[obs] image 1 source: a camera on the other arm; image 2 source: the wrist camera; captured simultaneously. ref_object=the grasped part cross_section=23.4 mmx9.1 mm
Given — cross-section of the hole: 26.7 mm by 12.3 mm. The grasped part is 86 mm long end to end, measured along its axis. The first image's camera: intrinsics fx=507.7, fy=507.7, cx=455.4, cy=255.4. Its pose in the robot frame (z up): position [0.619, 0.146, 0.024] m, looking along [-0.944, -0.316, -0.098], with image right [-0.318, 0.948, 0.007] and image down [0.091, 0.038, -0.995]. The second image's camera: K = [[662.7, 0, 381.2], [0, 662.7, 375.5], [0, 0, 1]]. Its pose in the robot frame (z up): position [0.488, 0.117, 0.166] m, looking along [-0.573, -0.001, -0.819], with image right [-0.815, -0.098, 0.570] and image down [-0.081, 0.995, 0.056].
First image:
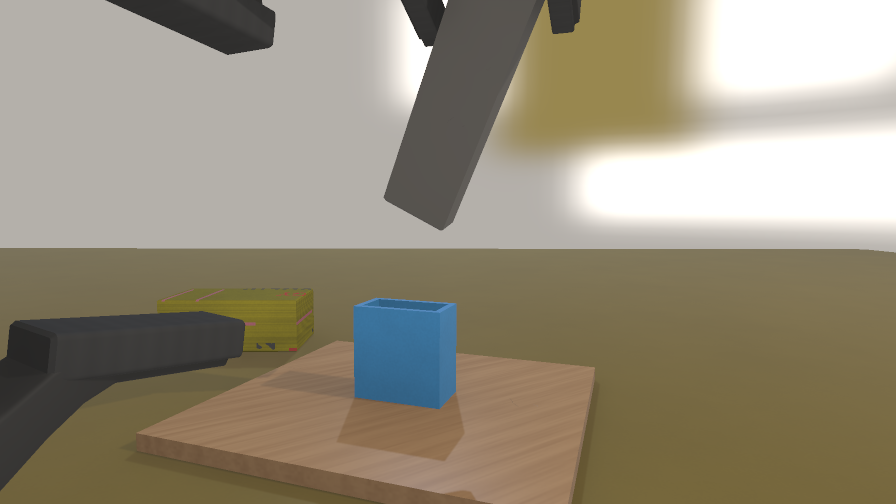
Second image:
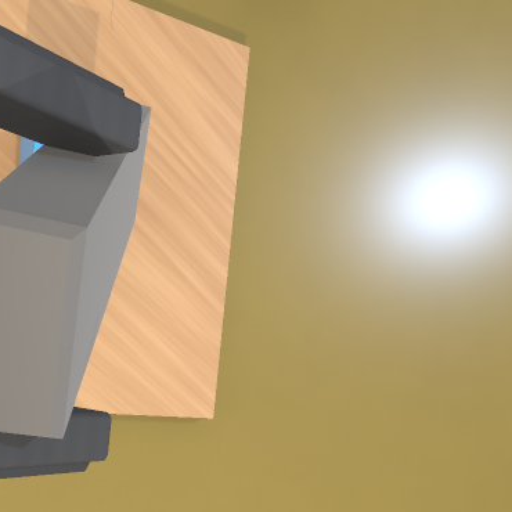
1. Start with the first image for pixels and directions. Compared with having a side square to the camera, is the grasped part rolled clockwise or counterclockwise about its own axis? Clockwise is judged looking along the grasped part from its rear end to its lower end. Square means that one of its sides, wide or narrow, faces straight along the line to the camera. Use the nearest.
Clockwise

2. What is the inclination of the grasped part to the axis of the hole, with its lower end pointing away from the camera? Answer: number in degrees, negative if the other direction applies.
26

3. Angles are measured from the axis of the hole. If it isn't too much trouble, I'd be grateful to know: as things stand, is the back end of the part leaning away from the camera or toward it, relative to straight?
Toward

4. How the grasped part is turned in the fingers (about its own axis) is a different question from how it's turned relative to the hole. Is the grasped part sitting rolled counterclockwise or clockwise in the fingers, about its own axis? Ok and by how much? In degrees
4° clockwise

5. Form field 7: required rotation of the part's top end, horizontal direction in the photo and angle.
Left, 18°

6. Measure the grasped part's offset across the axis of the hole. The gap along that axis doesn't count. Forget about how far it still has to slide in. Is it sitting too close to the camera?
No

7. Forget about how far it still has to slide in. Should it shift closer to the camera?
Yes
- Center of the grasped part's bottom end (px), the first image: (417, 212)
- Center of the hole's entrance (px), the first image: (405, 304)
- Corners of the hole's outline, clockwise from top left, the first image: (362, 305), (379, 299), (448, 304), (435, 310)
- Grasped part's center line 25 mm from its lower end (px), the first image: (442, 146)
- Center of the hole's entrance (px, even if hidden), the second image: (71, 171)
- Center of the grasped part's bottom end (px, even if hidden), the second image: (120, 159)
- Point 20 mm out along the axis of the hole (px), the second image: (89, 153)
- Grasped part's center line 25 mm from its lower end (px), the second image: (104, 187)
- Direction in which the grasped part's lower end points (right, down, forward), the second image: [-0.22, -0.48, 0.85]
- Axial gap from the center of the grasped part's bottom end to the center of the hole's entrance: 3.14 cm
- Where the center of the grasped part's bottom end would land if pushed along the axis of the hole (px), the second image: (88, 186)
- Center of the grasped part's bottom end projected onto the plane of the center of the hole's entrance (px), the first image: (417, 303)

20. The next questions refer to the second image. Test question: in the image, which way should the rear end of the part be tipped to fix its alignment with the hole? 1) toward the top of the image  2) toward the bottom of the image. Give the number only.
1

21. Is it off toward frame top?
No

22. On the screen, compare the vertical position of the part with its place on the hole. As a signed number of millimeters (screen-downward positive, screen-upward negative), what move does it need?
-3.1 mm
